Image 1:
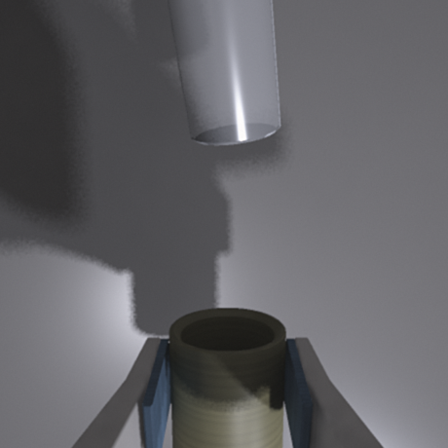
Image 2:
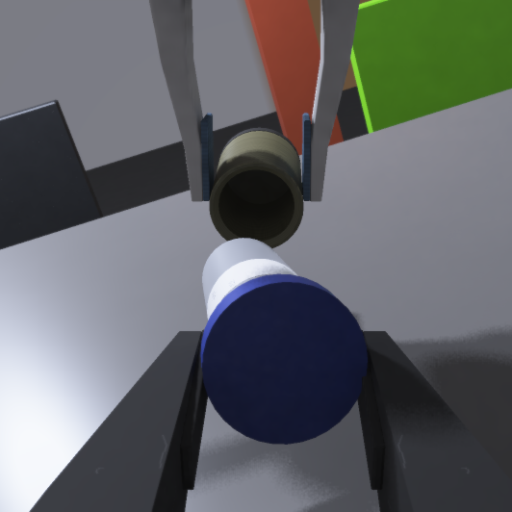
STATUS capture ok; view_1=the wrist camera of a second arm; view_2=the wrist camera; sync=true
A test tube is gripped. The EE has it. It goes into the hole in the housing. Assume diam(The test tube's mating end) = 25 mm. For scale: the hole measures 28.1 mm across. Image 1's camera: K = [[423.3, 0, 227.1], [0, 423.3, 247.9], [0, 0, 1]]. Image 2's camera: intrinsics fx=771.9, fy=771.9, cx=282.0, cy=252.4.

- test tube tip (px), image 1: (235, 133)
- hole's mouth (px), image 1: (227, 327)
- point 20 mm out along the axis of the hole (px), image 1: (227, 262)
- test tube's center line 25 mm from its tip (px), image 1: (223, 32)
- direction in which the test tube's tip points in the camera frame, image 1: [0.13, 0.87, 0.47]
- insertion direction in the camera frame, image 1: [0.00, 0.98, 0.21]
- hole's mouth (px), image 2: (256, 208)
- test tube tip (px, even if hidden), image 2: (243, 278)
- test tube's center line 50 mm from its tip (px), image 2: (260, 312)
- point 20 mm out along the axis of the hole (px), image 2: (254, 228)
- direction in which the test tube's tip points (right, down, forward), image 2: [-0.13, -0.13, 0.98]
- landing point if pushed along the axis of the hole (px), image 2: (250, 212)
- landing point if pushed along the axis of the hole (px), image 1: (234, 325)
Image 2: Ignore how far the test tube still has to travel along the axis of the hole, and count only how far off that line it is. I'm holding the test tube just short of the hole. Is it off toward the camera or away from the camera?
It's off away from the camera.
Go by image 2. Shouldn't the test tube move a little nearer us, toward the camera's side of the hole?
Yes
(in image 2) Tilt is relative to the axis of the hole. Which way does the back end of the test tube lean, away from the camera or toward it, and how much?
Toward the camera, 17.1 degrees.
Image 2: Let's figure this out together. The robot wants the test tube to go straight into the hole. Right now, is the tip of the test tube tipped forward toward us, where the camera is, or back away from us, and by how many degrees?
Back away from us, 17.1 degrees.
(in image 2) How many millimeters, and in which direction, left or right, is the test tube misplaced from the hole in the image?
2.0 mm, left
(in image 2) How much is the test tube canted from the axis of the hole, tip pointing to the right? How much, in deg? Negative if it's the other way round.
-5.6
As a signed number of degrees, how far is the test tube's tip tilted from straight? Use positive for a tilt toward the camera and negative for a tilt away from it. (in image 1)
-16.5°
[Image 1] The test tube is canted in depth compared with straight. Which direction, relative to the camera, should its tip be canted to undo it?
Toward the camera
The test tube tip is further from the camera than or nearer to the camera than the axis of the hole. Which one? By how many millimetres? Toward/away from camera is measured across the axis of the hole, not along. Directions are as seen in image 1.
further, 1.7 mm
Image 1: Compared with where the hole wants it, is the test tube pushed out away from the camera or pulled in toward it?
Pushed out
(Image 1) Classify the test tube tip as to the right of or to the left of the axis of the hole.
right
